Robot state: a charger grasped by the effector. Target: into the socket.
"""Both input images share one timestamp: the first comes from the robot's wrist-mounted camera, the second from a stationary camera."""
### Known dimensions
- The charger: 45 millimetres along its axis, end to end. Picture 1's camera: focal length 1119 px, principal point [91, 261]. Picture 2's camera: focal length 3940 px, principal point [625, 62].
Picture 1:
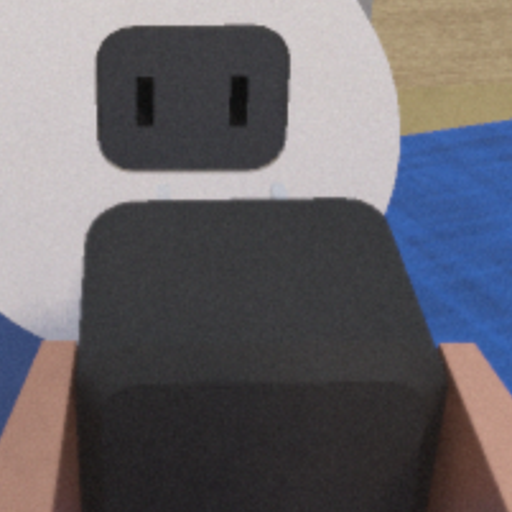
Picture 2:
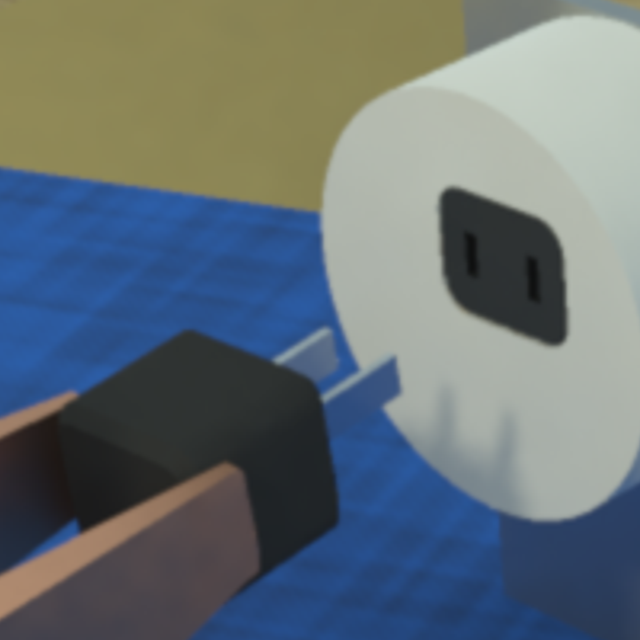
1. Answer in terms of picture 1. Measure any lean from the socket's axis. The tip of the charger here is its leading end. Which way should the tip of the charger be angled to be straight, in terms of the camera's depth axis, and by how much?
Away from the camera, 5.5°

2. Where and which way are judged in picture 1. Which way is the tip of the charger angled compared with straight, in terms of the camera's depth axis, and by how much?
Toward the camera, 5.5°

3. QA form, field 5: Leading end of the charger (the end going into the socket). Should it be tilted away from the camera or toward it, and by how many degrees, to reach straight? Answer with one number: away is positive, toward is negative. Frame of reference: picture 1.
5.5°

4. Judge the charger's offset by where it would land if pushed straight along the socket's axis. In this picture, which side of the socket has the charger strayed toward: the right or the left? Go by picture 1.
It has strayed toward the right.

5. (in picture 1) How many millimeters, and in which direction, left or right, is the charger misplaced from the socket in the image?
2.4 mm, right

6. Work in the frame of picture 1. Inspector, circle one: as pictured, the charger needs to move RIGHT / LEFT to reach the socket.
Left

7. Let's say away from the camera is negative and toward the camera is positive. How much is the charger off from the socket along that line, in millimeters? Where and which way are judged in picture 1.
-2.1 mm
